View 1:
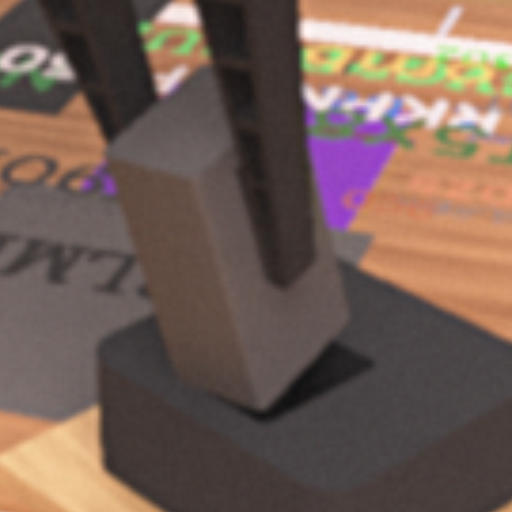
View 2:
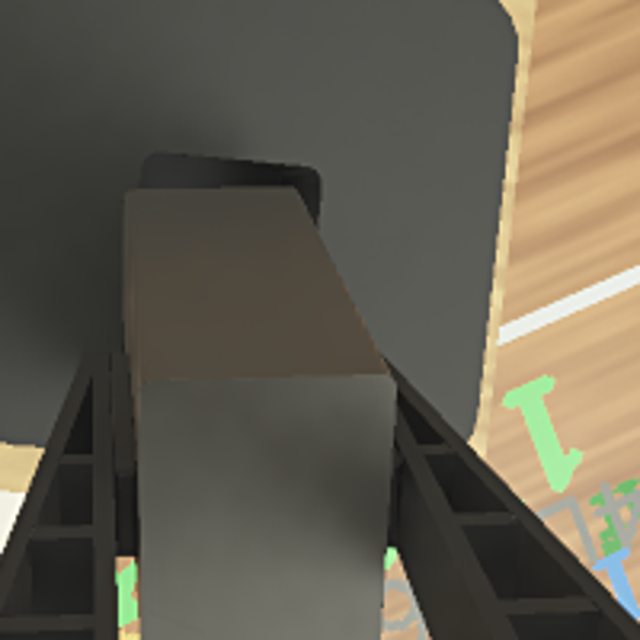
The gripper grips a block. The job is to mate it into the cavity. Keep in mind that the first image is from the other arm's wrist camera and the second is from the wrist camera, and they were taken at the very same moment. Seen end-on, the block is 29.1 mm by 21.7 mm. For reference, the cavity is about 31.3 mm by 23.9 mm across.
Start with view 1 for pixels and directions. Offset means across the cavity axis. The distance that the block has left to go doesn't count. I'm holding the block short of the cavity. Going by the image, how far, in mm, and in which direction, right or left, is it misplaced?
3.1 mm, left
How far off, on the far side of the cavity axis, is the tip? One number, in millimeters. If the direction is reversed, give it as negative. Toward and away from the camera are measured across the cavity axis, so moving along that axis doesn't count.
+0.1
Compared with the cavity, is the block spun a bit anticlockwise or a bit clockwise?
anticlockwise
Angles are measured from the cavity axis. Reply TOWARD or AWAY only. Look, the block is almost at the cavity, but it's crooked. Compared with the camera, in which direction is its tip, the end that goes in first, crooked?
AWAY
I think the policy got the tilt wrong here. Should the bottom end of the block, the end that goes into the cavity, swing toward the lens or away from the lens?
toward
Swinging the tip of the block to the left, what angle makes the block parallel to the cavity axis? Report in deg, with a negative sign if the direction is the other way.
+13
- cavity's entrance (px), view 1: (279, 369)
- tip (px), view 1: (263, 348)
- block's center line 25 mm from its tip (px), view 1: (235, 246)
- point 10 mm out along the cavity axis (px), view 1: (280, 325)
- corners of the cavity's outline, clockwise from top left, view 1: (178, 374), (292, 318), (380, 364), (264, 426)
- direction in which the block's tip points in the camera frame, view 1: [0.25, 0.71, 0.66]
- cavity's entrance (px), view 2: (222, 279)
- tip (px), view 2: (210, 298)
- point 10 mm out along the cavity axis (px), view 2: (237, 288)
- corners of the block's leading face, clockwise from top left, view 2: (122, 189), (299, 186), (292, 400), (125, 405)
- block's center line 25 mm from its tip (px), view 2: (230, 386)
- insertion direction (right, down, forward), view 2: [-0.14, -0.07, 0.99]
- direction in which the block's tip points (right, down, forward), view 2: [-0.05, -0.32, 0.94]
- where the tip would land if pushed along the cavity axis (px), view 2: (203, 294)
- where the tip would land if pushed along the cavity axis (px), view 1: (263, 368)
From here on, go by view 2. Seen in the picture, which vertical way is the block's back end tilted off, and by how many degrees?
Down, 15°
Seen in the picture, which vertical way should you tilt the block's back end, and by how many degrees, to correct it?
Up, 15°
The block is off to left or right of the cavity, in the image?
Left
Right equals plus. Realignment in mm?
2.5 mm
